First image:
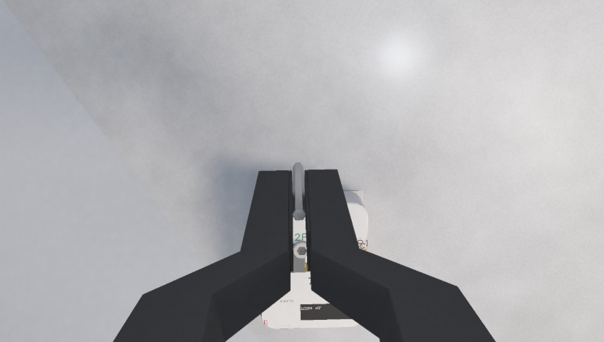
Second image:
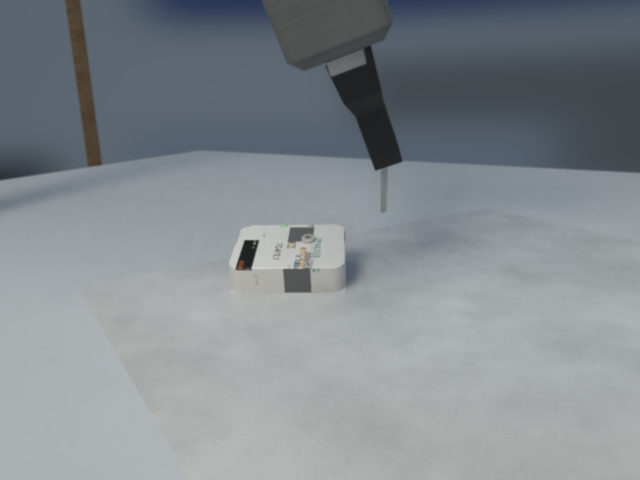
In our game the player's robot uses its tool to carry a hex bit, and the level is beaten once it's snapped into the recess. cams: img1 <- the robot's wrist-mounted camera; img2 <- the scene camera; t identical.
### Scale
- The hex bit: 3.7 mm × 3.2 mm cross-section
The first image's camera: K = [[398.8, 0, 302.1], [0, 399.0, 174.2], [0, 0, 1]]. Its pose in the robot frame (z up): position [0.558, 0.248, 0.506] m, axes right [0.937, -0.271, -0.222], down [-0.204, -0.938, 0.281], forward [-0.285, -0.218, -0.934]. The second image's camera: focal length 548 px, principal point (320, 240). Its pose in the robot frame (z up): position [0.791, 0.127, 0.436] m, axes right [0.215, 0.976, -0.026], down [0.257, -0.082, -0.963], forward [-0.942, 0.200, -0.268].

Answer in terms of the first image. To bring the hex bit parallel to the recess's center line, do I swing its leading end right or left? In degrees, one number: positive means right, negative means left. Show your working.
Leading end at (298, 166)
30 mm back along its center line: (298, 194)
If it were straight, that would be at (298, 194)
The difference has a component of 0.0 px right
At about 3.47 px/mm, that's 0.0 / 3.47 = 0.0 mm
Its rear end leans asin(0.0 / 30) = 0° that way
So: 0
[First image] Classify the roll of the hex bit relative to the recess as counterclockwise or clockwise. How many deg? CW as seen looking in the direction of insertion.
Can't tell exactly from this view: probably between 24 degrees clockwise and 6 degrees counterclockwise. I'd look again from closer, or from another side.
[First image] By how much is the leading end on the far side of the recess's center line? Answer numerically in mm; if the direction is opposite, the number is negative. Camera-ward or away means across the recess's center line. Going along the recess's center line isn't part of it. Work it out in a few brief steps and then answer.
The first image: leading end at (298, 166), recess at (301, 250)
The second image: leading end at (383, 211), recess at (308, 237)
Let g be the gap along the axis, d the offset away from the first image's camera, and s the offset to the right in the first image
s ≈ -0.5 mm
In the first image it looks -29.8 mm out along the axis: 0.46 g + 0.89 d = -29.8
In the second image it looks 11.5 mm out along the axis: 0.87 g + 0.04 d - 0.48 s = 11.5
Solving: g = 14.8 mm, d = -41.2 mm
So: -41.2
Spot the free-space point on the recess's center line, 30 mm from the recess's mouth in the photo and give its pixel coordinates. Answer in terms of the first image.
(303, 290)
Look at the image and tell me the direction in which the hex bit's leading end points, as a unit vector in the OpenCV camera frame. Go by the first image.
[-0.02, -0.28, 0.96]
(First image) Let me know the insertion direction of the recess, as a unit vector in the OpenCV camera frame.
[-0.02, -0.28, 0.96]
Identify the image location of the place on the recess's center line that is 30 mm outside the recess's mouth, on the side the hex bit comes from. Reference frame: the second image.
(305, 187)
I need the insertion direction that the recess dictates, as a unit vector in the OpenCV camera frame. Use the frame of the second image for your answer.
[0.04, 0.87, 0.49]
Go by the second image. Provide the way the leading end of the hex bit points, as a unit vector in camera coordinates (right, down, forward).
[0.04, 0.87, 0.49]
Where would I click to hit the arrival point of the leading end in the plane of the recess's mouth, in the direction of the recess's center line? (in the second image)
(382, 235)
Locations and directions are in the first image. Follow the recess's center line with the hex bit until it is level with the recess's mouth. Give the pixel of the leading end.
(297, 156)
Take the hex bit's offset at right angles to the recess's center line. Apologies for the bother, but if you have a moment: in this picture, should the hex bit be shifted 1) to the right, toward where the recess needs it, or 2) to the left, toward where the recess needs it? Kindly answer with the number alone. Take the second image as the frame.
2
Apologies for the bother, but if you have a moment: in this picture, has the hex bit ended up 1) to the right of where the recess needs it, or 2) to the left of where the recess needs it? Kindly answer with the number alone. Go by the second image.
1
